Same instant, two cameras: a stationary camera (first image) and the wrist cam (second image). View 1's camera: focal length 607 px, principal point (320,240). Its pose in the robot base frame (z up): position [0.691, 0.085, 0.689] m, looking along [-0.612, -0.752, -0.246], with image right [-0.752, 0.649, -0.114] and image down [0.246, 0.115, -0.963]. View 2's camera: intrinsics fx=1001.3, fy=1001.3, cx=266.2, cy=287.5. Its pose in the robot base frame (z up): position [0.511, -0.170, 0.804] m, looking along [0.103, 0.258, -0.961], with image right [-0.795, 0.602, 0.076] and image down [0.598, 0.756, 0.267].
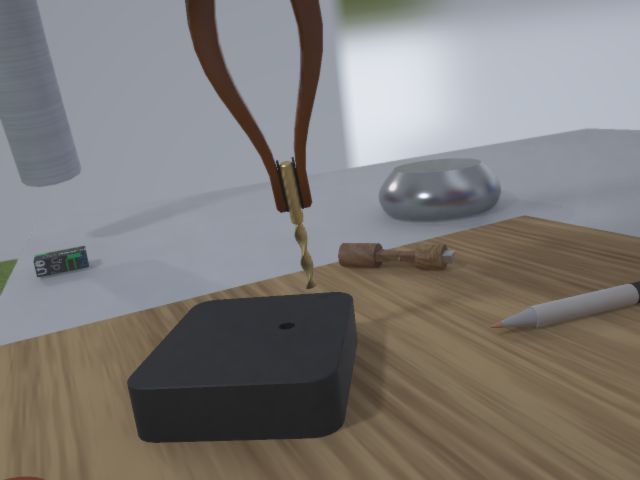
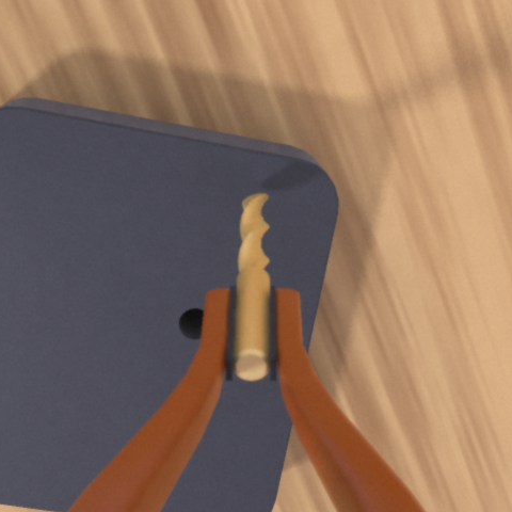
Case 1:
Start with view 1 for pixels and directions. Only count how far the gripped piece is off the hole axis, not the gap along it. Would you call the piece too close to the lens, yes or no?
No
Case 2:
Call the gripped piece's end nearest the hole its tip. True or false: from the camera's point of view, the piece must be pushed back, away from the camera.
False
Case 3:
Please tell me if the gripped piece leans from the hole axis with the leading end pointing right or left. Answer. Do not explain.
right
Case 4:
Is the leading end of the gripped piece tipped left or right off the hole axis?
right
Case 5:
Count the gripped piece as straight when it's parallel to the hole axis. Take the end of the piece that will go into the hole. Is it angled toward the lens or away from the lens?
Away from the lens
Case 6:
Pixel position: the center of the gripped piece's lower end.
(311,286)
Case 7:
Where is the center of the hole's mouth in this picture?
(286,326)
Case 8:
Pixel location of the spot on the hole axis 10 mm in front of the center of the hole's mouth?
(283,304)
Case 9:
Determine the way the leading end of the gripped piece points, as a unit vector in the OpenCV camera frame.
[0.17, 0.87, 0.46]
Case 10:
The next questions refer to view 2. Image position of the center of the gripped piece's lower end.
(255,200)
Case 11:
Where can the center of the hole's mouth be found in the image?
(195,324)
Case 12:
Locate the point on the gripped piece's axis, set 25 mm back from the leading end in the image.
(254,254)
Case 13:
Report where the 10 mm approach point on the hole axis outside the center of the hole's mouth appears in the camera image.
(195,338)
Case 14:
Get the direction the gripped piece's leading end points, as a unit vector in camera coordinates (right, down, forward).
[0.00, -0.48, 0.88]
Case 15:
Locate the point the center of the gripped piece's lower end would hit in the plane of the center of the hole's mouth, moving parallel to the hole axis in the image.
(253,194)
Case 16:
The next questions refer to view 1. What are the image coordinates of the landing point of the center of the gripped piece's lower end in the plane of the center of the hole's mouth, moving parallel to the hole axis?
(313,299)
